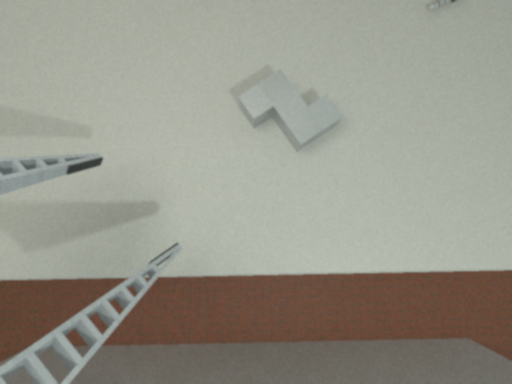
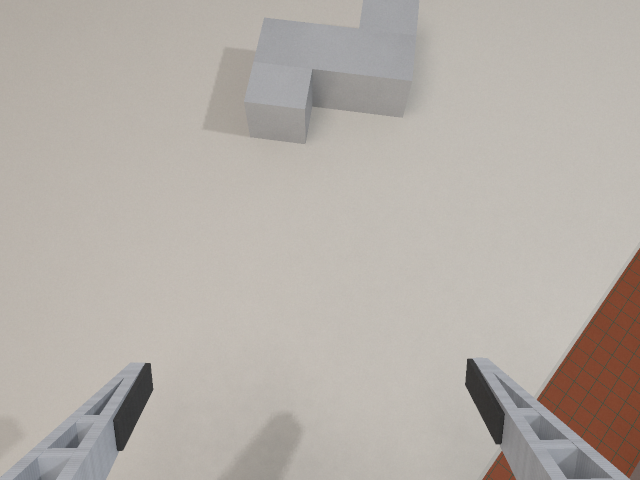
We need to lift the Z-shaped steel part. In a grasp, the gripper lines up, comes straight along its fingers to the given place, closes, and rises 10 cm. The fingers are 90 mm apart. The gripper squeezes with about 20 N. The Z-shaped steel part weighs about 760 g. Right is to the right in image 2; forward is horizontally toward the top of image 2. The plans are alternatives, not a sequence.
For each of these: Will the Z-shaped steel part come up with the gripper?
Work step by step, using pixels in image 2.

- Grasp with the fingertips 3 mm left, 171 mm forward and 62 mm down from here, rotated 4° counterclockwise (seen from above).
Open fingertips: (219, 63) and (393, 54)
Their height above the table: 10 mm
Way in: a finger hits the Z-shaped steel part at (413, 60).
Answer: No

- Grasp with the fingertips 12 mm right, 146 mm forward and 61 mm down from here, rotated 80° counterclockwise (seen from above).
Open fingertips: (323, 174) and (349, 28)
Their height above the table: 12 mm
Way in: a finger hits the Z-shaped steel part at (391, 2).
Answer: No
